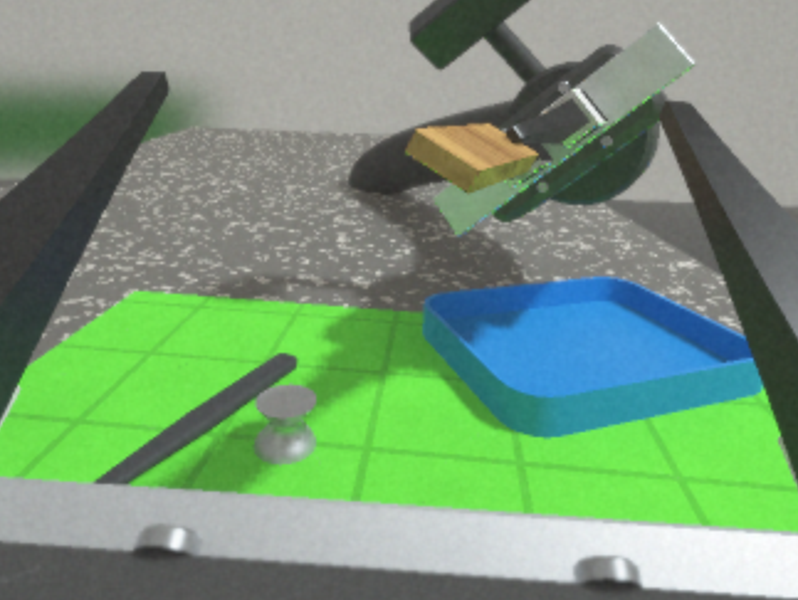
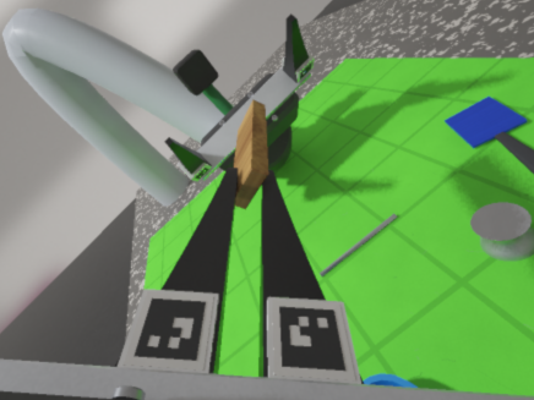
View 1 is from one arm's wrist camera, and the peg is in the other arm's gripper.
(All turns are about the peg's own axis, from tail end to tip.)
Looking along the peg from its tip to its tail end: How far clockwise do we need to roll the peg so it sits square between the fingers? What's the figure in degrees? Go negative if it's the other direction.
22
